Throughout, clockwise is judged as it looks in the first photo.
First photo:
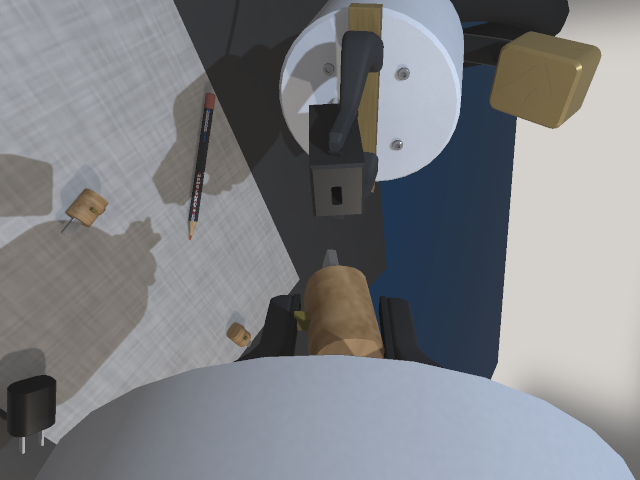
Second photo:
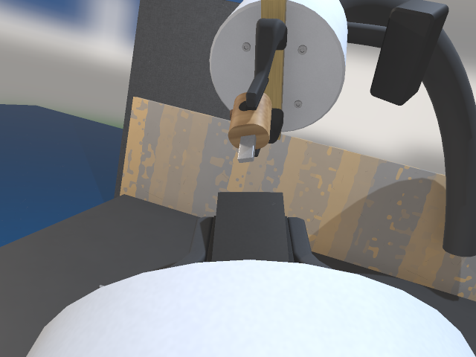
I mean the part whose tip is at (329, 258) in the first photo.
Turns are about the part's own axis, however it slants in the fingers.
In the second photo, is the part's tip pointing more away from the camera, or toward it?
toward

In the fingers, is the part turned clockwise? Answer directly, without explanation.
yes

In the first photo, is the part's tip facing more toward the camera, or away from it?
away

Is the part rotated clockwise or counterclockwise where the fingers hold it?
clockwise
